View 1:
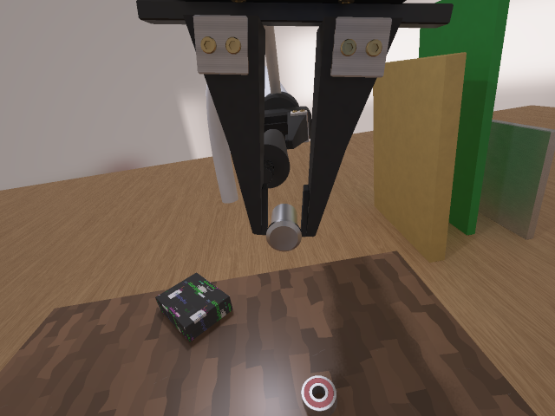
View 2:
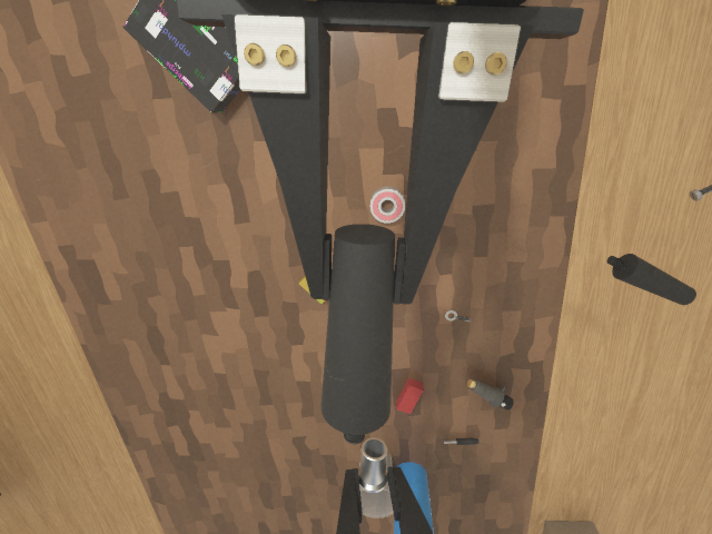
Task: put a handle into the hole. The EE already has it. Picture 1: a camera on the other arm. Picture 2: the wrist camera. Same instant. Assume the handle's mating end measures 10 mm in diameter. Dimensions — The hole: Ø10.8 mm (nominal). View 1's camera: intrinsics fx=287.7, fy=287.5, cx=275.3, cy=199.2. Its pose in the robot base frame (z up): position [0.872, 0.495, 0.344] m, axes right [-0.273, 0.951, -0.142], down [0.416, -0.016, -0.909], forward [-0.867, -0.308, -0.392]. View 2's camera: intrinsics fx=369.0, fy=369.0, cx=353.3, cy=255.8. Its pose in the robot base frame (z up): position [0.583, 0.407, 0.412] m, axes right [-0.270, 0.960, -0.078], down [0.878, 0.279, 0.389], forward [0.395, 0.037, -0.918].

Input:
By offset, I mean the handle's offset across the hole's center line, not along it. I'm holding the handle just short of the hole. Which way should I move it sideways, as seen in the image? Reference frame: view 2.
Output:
Right.
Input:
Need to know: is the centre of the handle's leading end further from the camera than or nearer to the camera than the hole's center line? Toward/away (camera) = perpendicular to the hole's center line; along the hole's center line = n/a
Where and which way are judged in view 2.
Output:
nearer
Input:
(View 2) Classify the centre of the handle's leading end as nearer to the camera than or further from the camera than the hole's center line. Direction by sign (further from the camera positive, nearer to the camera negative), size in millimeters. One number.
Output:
-14.5
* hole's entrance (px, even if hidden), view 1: x=284, y=214
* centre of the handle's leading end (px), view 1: x=264, y=176
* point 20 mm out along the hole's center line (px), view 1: x=284, y=199
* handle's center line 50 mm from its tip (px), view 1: x=269, y=154
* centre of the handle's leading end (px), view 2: x=354, y=435
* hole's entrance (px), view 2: x=374, y=448
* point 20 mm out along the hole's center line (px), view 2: x=377, y=419
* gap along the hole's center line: 24.6 mm
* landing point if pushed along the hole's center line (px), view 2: x=352, y=472
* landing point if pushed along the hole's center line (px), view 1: x=261, y=192
